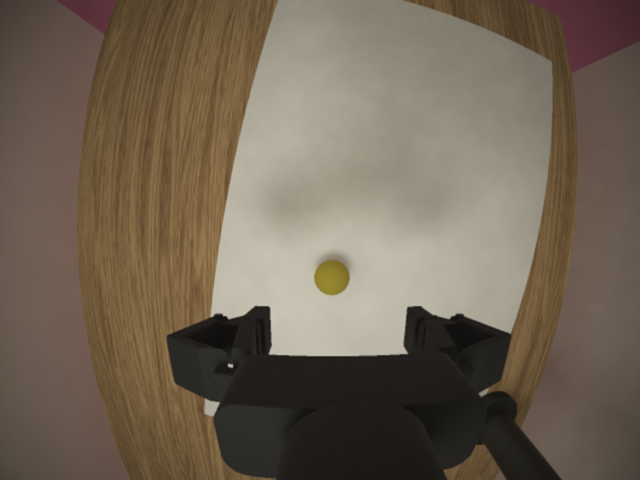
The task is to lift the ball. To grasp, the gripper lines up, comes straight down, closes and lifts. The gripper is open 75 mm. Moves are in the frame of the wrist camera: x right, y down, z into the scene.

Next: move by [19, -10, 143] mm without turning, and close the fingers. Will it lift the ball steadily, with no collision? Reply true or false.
true
